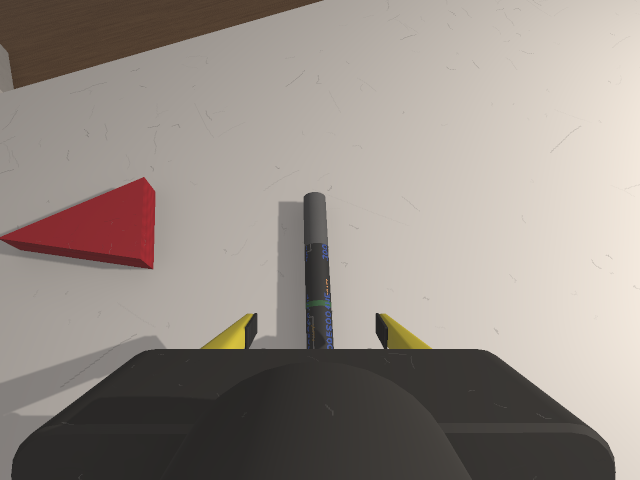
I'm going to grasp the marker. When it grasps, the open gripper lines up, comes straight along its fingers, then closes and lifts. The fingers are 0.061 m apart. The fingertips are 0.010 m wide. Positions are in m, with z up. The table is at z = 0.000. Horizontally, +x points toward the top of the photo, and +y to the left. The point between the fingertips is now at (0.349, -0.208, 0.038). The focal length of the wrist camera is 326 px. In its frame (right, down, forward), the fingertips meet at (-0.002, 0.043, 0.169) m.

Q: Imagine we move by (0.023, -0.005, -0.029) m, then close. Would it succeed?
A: Yes.
